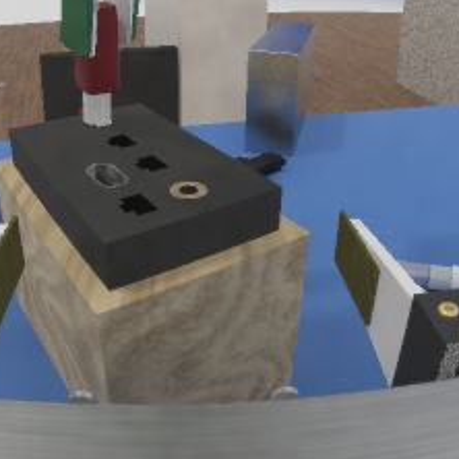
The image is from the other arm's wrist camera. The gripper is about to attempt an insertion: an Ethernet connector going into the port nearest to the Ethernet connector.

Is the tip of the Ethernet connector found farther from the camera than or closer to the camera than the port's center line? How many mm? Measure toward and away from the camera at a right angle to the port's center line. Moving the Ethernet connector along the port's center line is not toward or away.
Can't tell exactly from this view: probably between 4.0 mm closer and 7.0 mm farther. I'd look again from closer, or from another side.
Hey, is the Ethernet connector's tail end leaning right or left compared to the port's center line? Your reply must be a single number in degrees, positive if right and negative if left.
1
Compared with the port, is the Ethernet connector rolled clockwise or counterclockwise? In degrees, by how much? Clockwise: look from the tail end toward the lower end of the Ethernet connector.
Hard to tell from this view: somewhere between 20 degrees clockwise and 16 degrees counterclockwise. A closer look or another angle would help.
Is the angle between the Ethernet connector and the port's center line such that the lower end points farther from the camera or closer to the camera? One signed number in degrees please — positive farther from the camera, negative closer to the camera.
3
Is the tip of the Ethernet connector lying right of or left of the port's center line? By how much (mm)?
Right, 0.1 mm
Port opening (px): (98, 122)
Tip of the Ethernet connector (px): (98, 121)
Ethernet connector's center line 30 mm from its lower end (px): (96, 52)
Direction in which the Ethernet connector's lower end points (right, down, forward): [-0.05, 0.92, 0.40]
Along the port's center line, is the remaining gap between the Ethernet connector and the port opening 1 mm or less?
Yes
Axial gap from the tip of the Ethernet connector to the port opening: 0.5 mm
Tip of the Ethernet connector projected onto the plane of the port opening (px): (98, 122)
